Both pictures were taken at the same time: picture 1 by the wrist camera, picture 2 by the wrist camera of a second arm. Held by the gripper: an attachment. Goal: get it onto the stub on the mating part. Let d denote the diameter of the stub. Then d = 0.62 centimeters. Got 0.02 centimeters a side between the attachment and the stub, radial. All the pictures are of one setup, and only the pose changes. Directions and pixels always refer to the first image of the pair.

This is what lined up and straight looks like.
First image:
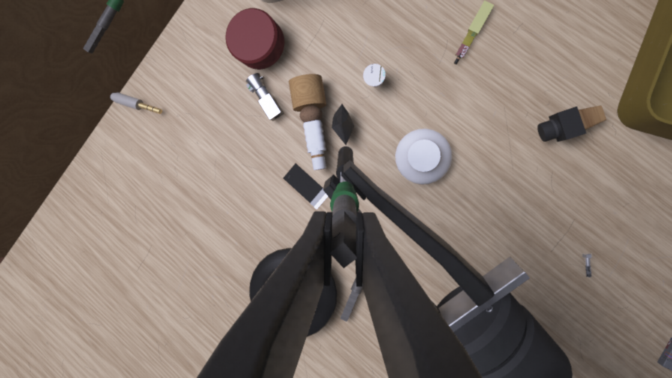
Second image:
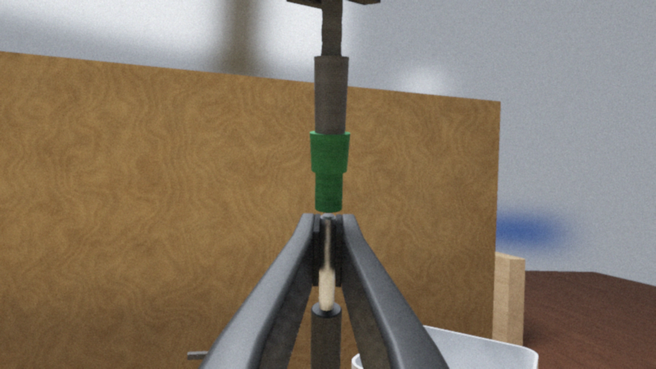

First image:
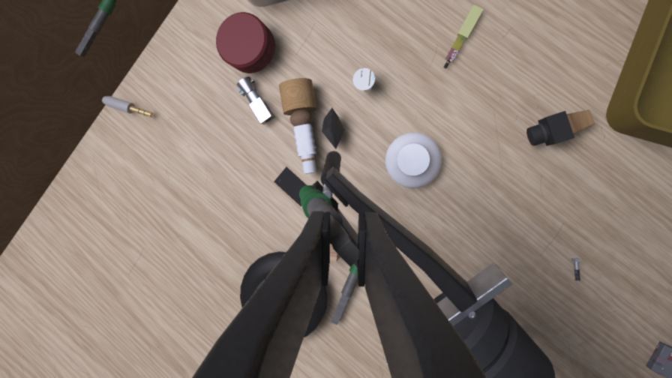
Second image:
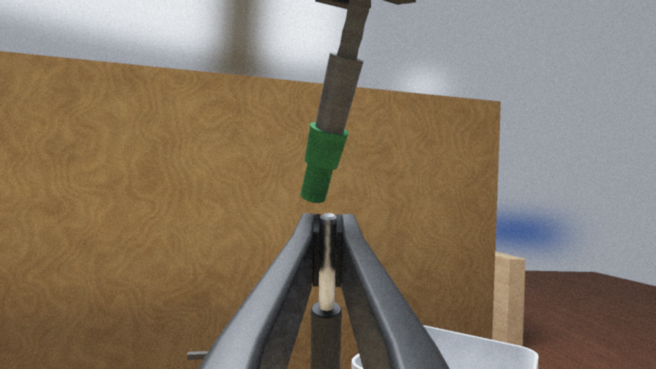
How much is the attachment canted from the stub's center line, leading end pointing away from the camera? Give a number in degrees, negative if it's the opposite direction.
5

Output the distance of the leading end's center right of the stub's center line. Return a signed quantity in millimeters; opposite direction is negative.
-10.8

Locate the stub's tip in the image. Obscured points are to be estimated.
(327, 195)
